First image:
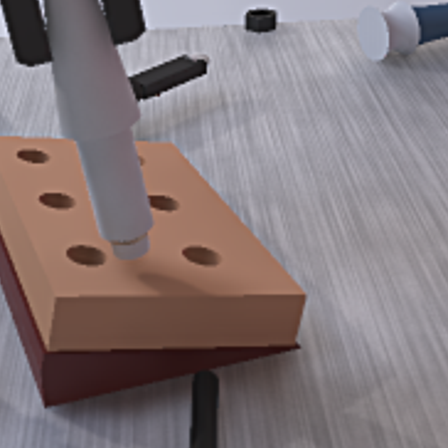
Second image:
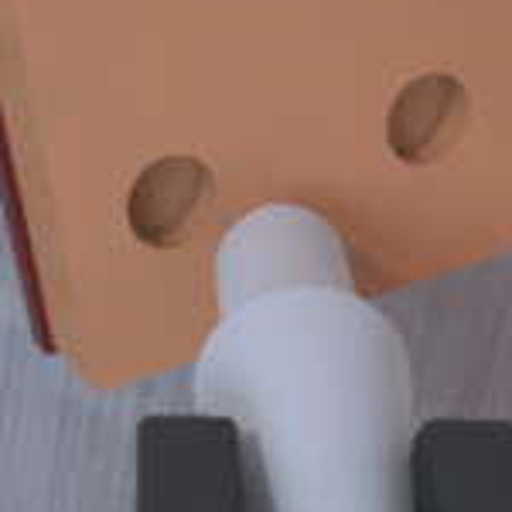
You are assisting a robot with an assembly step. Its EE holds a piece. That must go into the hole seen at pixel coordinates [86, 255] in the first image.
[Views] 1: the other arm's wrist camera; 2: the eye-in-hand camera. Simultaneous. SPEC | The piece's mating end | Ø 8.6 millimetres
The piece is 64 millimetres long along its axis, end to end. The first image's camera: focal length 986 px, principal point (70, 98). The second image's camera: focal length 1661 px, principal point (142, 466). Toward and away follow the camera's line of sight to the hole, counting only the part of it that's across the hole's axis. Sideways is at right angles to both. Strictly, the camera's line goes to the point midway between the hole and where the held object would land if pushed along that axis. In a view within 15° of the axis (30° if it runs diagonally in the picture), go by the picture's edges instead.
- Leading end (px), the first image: (132, 250)
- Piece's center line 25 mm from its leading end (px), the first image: (107, 149)
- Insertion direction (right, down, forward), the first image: [-0.14, 0.94, 0.31]
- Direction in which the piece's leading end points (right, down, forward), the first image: [0.24, 0.91, 0.34]
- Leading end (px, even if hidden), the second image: (276, 243)
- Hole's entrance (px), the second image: (172, 202)
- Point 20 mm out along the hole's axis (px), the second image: (259, 276)
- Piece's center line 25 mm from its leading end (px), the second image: (295, 352)
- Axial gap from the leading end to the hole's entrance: 4 mm
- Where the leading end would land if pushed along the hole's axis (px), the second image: (257, 228)
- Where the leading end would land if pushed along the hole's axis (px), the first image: (129, 267)

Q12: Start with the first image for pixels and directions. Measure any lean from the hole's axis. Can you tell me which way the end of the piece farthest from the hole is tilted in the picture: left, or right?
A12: Left

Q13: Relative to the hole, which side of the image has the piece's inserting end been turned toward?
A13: Right

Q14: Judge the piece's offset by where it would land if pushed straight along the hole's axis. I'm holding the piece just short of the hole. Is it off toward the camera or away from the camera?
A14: It's off toward the camera.

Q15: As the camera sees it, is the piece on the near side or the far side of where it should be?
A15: the near side

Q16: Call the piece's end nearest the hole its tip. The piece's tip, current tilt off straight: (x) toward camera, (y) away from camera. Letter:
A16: y

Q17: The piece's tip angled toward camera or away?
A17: away

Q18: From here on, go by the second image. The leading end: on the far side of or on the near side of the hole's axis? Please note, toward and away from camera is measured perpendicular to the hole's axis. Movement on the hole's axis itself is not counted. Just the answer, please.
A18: Far side

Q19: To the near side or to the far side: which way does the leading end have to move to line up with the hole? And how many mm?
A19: 10 mm to the near side
